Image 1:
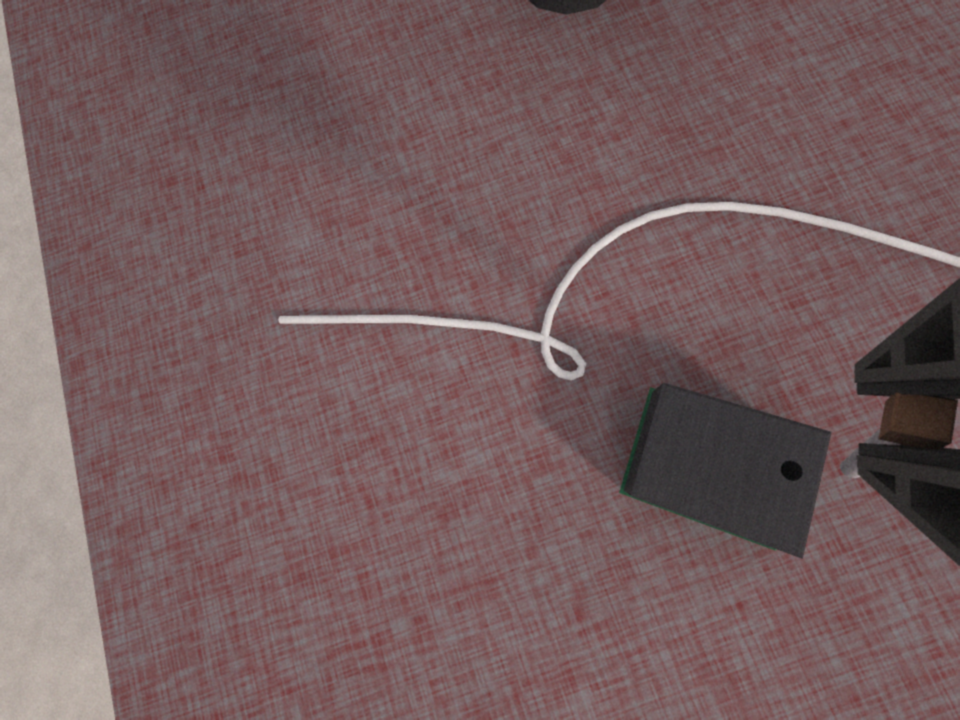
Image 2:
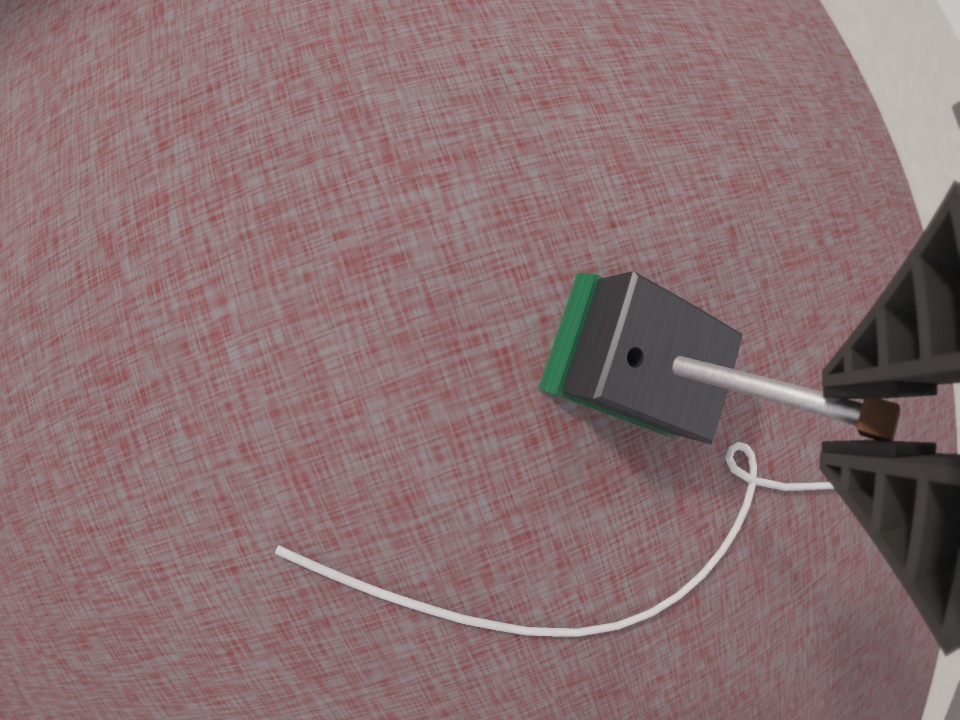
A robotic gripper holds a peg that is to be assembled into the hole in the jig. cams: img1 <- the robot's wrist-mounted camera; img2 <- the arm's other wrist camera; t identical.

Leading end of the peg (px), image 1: [851, 468]
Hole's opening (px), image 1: [791, 470]
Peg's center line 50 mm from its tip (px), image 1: [899, 432]
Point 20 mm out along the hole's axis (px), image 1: [821, 472]
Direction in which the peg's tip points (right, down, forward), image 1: [0.49, 0.35, 0.80]
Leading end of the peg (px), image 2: [677, 365]
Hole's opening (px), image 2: [635, 357]
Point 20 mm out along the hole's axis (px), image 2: [671, 359]
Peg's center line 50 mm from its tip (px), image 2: [840, 409]
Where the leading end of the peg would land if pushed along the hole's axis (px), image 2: [625, 361]
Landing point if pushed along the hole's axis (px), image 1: [803, 466]
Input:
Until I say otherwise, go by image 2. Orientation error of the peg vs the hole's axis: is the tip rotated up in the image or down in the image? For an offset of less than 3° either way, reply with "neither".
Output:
Up
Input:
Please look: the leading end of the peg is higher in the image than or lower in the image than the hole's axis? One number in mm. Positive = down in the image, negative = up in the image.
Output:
+1.7
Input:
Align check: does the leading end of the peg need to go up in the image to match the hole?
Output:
Yes
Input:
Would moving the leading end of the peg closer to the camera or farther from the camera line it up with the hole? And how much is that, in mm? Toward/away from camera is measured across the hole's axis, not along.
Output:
Farther, 4.1 mm
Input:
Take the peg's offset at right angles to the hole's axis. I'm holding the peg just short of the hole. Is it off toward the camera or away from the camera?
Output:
It's off toward the camera.
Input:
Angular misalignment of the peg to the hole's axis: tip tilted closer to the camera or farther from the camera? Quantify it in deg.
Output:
Closer, 18°
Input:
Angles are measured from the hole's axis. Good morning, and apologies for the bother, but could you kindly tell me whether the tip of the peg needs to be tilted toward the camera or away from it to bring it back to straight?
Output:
Away
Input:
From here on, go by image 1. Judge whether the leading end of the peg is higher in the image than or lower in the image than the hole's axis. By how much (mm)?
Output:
Higher, 1.7 mm
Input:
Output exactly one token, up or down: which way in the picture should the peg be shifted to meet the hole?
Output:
down
